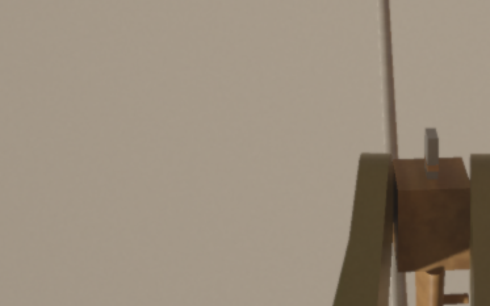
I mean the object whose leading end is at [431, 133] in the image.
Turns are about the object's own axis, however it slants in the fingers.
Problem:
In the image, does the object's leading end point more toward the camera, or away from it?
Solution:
Toward
